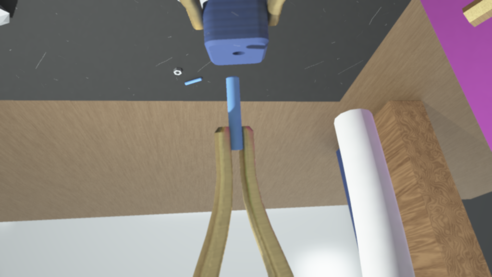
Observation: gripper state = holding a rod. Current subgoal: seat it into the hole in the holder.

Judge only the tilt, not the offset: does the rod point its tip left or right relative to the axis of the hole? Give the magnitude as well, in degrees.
0 deg
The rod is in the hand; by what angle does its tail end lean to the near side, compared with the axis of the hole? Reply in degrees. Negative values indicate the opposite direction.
0
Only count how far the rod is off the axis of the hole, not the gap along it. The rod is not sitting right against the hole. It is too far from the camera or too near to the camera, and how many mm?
Too near to the camera, by 10 mm.
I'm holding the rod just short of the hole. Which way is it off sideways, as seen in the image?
Left.
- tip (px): (232, 77)
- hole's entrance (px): (238, 53)
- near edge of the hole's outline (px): (238, 51)
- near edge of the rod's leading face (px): (232, 76)
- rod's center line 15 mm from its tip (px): (234, 117)
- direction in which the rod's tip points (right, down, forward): [-0.06, -1.00, 0.01]
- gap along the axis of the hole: 11 mm
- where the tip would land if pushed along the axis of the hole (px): (230, 46)
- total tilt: 0 deg
